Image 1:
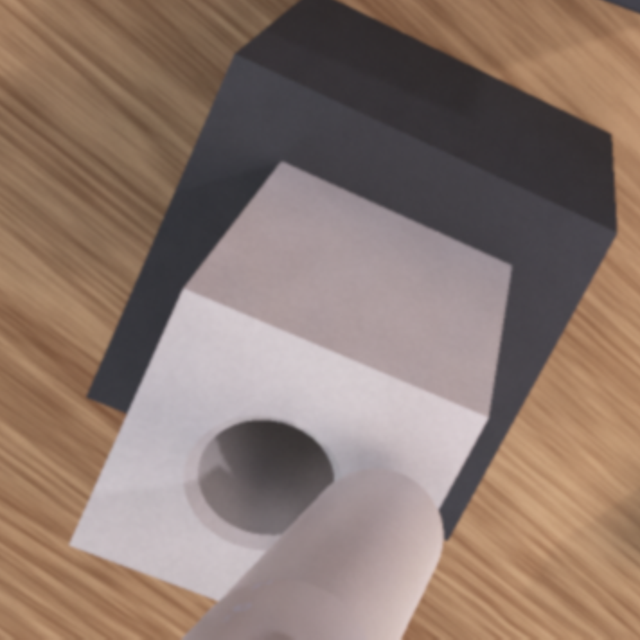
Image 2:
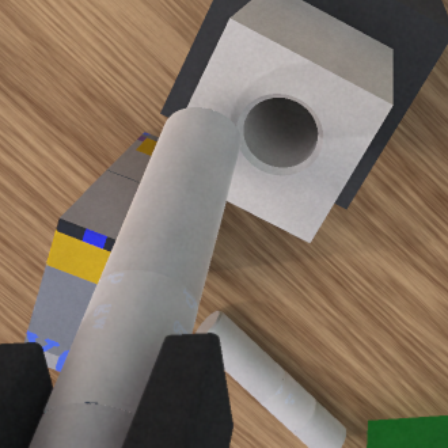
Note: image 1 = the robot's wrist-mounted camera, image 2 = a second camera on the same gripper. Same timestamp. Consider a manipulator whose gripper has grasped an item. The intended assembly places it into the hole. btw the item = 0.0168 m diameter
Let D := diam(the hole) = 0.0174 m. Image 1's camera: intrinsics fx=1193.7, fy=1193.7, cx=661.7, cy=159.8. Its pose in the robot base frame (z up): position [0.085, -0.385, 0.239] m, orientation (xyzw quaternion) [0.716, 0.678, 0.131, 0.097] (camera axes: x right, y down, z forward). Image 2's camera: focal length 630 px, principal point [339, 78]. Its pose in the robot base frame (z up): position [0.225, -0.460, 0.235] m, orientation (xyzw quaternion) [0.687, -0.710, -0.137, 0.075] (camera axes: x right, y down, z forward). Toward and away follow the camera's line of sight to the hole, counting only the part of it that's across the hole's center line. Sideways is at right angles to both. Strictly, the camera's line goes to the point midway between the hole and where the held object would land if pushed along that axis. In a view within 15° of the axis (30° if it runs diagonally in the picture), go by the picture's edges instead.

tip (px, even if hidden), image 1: [376, 533]
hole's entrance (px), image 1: [263, 484]
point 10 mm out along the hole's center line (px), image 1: [242, 532]
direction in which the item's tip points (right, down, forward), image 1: [-0.03, 0.01, 1.00]
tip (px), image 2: [203, 134]
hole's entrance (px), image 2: [279, 135]
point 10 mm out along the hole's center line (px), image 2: [271, 153]
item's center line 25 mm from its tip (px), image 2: [173, 223]
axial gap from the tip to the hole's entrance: 7.3 mm
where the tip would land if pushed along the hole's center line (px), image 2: [212, 121]
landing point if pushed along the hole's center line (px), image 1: [385, 499]
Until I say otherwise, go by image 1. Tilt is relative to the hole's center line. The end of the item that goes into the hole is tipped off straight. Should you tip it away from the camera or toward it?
toward
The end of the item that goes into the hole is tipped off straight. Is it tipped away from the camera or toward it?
away
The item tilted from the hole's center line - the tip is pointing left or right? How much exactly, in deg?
8.3° right
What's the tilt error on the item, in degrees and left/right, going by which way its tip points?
8.3° right
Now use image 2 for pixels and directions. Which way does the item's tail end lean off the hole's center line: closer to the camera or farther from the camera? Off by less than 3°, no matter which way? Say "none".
farther
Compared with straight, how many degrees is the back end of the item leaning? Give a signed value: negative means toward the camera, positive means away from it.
+15.9°
